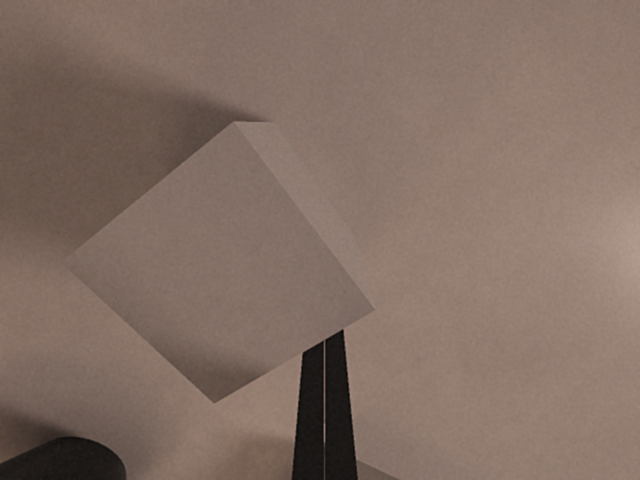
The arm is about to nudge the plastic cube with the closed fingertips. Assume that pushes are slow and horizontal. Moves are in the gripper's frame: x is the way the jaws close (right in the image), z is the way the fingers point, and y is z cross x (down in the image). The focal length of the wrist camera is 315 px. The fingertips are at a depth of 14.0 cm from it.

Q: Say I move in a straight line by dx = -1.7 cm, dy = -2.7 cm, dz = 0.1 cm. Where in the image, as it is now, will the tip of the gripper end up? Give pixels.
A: [282, 283]

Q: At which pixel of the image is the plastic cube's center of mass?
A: [247, 246]

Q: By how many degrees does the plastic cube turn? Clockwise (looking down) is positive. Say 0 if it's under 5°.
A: 0
